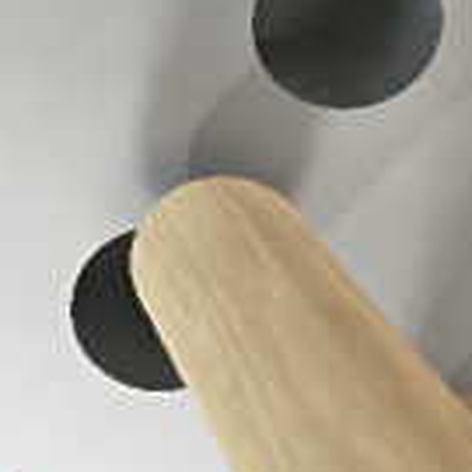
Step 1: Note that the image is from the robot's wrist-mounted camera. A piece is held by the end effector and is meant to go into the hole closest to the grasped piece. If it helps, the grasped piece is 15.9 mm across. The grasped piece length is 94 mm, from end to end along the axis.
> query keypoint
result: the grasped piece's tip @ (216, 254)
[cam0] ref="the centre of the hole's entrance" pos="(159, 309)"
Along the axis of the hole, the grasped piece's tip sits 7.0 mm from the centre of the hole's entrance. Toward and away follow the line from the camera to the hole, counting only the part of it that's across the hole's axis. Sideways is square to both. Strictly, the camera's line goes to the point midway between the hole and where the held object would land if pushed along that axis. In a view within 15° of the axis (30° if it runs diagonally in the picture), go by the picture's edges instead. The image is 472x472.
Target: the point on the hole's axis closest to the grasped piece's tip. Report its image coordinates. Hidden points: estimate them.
(168, 330)
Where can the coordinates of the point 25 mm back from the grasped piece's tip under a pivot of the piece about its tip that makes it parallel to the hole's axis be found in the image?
(259, 333)
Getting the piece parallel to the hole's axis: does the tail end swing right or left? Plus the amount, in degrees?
1.9° left
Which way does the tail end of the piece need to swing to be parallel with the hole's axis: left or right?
left
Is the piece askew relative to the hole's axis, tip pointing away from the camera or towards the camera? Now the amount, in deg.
1.5° towards
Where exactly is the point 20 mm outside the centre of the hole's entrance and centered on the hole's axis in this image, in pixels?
(186, 373)
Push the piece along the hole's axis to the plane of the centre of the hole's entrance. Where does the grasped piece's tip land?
(206, 235)
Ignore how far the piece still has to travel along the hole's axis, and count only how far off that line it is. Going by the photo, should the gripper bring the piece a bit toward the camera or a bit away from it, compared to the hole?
A bit away from the camera, 5.1 mm.
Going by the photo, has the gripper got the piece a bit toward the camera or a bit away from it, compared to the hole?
A bit toward the camera, 5.1 mm.
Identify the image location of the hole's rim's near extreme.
(123, 233)
